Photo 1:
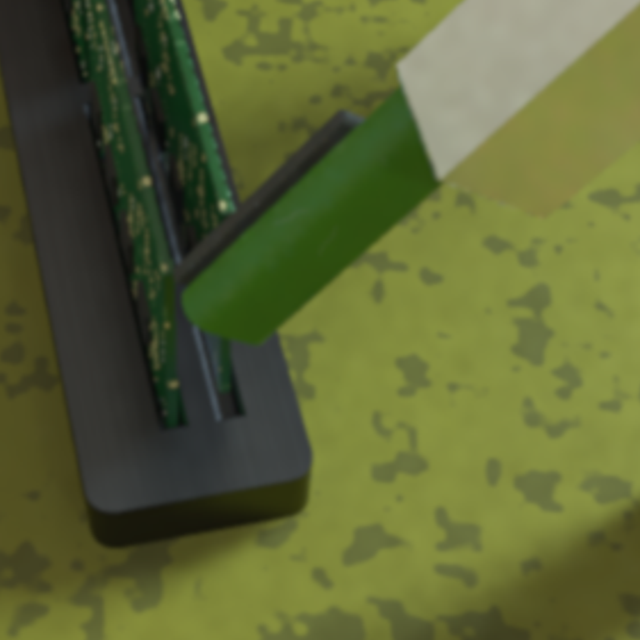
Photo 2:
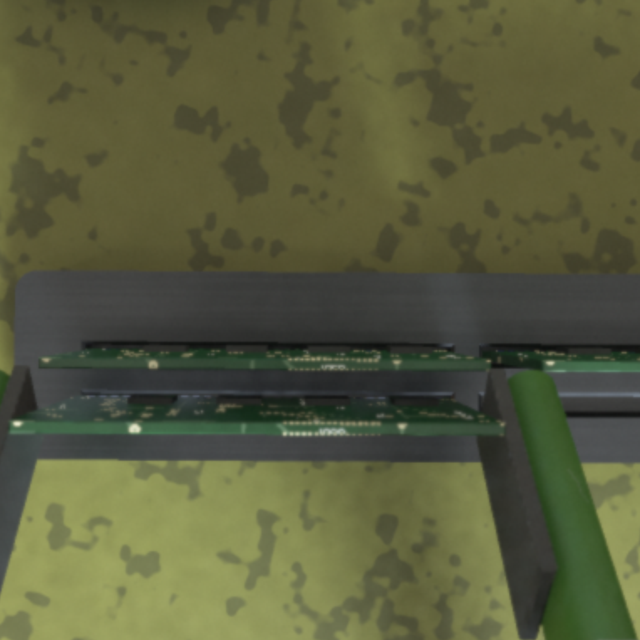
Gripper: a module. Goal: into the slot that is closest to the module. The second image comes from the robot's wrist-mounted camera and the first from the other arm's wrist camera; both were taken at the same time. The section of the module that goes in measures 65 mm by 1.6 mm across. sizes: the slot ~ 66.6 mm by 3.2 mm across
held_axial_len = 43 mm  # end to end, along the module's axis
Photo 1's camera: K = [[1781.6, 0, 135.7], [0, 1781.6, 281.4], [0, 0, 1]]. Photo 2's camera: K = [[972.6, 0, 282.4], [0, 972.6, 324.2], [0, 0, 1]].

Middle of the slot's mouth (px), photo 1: (186, 244)
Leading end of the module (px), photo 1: (180, 225)
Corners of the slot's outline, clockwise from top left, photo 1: (138, 97), (156, 94), (241, 413), (220, 416)
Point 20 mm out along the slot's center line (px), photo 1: (185, 165)
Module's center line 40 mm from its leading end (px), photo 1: (178, 50)
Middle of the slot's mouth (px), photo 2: (267, 403)
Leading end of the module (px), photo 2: (263, 400)
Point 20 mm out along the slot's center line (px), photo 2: (266, 414)
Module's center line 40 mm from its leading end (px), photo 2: (257, 425)
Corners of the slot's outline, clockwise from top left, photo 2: (84, 393), (451, 395), (450, 413), (84, 411)
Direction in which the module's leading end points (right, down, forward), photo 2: [0.00, -0.01, 1.00]
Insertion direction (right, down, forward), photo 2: [0.00, -0.01, 1.00]
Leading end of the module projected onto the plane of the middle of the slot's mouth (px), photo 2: (263, 397)
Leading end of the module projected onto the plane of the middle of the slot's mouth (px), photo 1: (181, 249)
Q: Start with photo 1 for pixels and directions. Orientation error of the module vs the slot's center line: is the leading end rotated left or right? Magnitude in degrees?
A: 0 deg
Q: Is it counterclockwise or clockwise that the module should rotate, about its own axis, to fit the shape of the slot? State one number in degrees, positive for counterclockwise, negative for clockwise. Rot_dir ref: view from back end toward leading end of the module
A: 0
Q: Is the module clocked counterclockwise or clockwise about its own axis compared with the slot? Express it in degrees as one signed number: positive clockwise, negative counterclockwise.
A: 0
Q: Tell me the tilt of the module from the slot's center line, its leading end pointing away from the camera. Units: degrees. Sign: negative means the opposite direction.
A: 0
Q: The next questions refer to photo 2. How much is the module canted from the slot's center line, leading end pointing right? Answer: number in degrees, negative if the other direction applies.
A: 0
